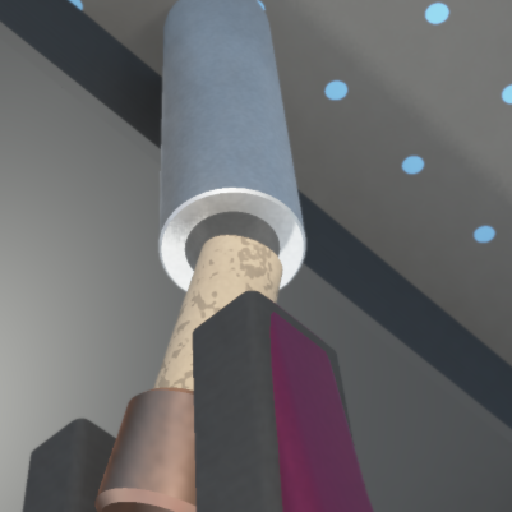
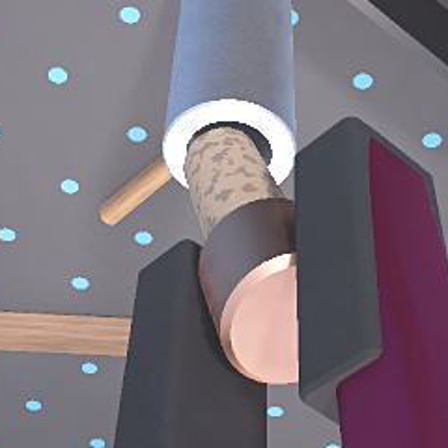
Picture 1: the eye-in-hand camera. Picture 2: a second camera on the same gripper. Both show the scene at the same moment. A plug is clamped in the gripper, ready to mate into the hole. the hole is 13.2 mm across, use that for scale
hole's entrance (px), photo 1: [232, 249]
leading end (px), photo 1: [241, 261]
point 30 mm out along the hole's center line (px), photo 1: [244, 420]
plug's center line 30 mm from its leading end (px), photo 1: [183, 469]
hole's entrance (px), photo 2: [229, 153]
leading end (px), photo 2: [220, 163]
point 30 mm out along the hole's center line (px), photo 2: [220, 325]
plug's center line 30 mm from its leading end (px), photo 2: [275, 283]
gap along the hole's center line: 0.0023 m
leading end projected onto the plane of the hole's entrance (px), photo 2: [221, 152]
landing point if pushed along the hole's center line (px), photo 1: [240, 251]
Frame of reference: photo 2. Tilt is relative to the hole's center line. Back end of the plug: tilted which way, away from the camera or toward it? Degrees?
Toward the camera, 16.5°
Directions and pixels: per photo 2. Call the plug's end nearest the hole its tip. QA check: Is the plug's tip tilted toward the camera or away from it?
The tip is tilted 16.5° away from the camera.
